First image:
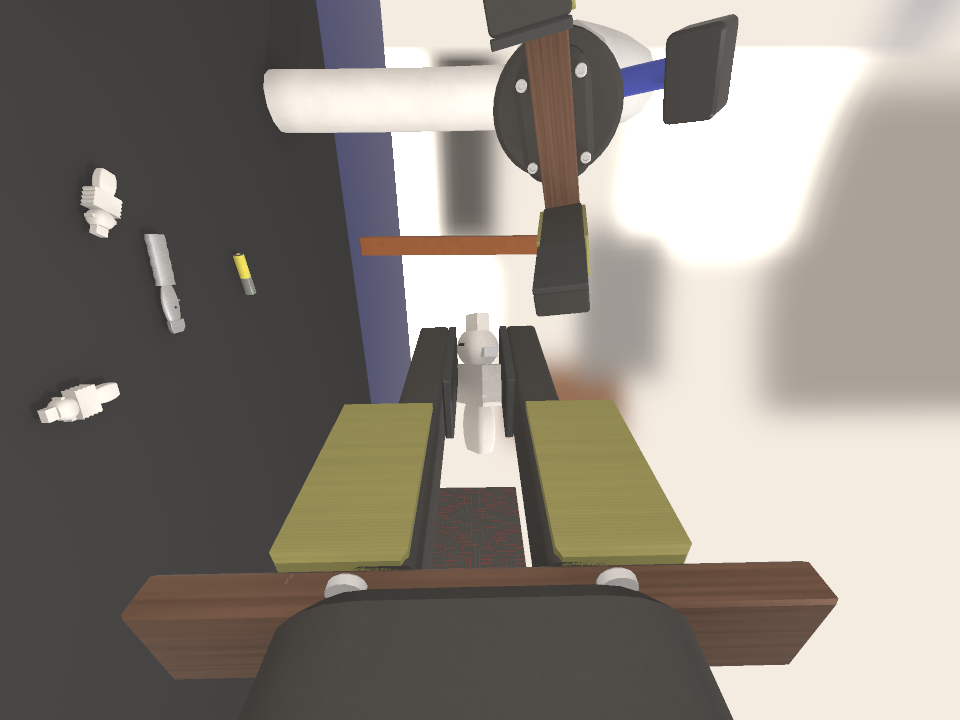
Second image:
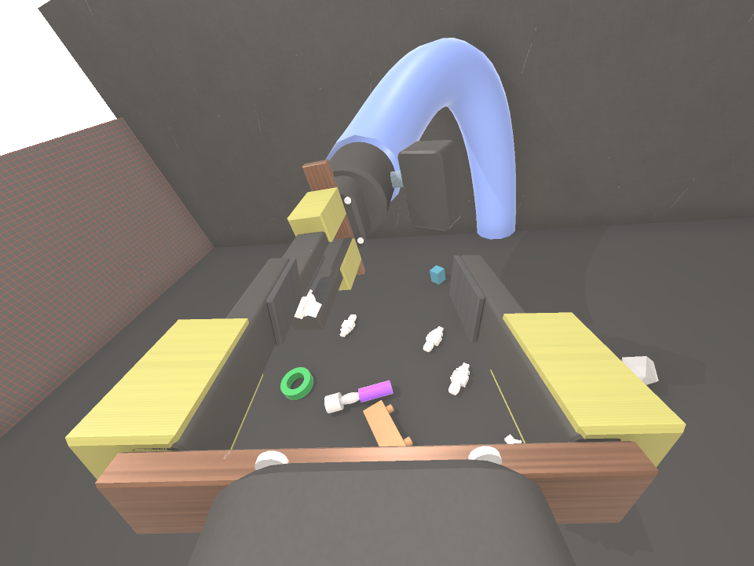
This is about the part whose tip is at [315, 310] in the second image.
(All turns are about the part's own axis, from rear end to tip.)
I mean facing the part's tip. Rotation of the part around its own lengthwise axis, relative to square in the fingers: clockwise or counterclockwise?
Counterclockwise
